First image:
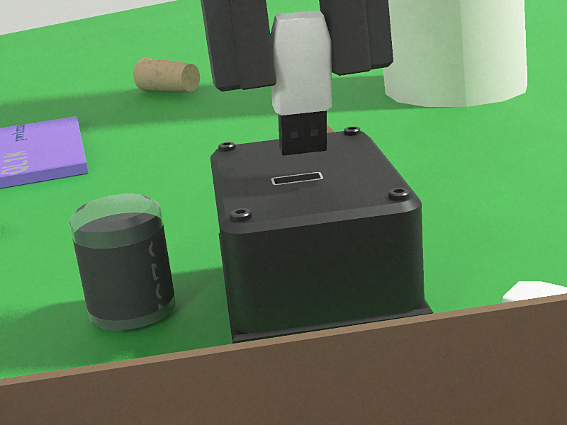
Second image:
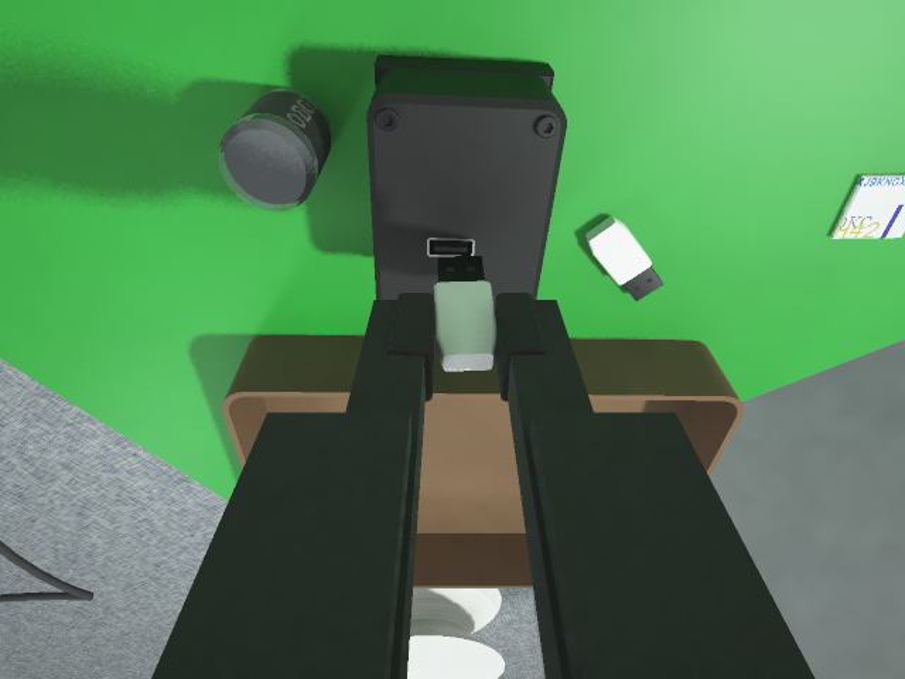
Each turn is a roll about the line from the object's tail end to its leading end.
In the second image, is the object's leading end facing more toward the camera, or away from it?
away
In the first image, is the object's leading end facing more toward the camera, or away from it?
away
